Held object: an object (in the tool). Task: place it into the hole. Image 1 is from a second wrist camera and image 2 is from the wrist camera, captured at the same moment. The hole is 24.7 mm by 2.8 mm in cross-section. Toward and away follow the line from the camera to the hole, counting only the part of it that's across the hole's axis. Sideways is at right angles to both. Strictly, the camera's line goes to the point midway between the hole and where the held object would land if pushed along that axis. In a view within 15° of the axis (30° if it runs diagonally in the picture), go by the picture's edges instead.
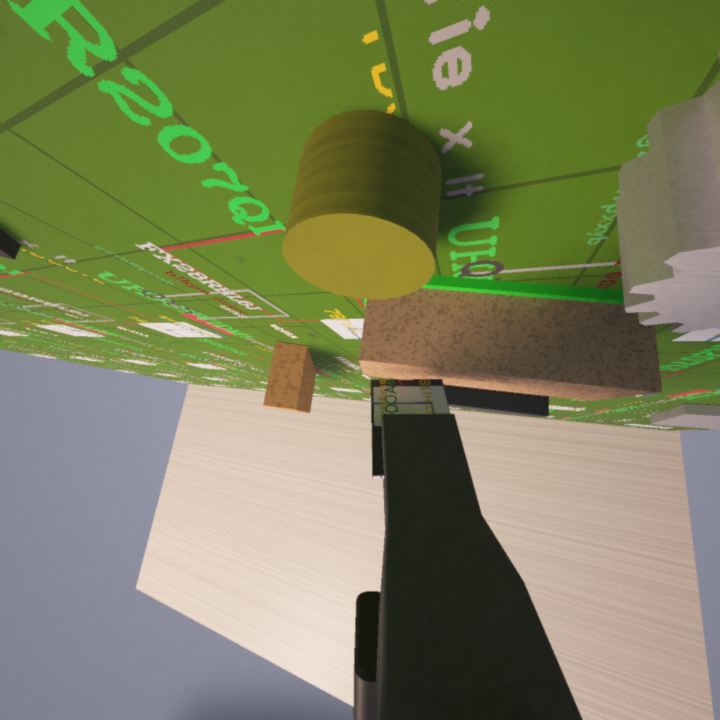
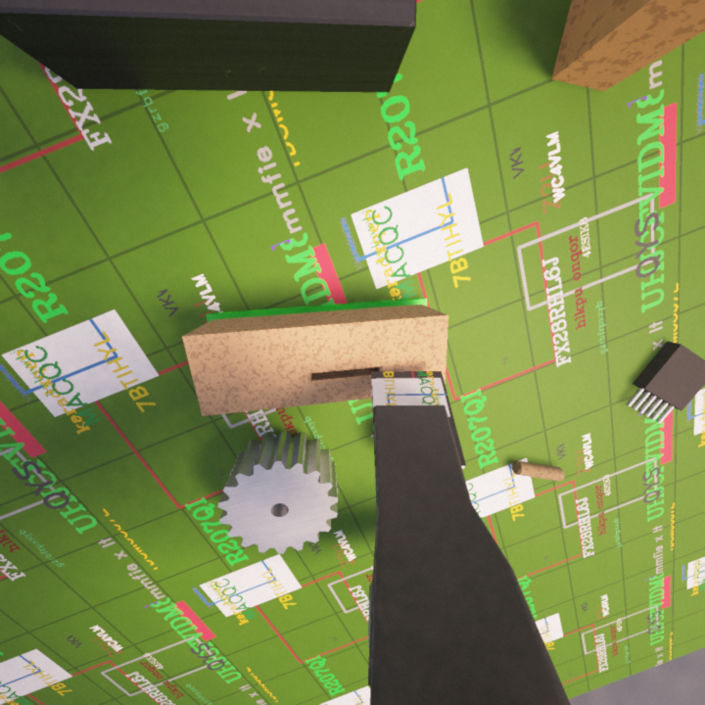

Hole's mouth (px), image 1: (468, 378)
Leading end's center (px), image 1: (405, 380)
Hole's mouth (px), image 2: (345, 374)
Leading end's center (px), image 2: (405, 372)
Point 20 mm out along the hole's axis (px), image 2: (351, 401)
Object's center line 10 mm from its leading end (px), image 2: (409, 397)
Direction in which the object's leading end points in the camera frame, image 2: [0.01, -0.73, 0.68]
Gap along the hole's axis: 3.2 mm
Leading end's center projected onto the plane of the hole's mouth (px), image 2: (403, 369)
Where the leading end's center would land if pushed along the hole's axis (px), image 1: (406, 371)

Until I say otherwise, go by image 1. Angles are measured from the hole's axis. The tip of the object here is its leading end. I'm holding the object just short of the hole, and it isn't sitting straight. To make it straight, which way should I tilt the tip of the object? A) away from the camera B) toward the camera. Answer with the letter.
B

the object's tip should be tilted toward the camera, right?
yes

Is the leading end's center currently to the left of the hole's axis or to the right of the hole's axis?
Left

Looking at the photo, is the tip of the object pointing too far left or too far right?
It's pointing too far left.
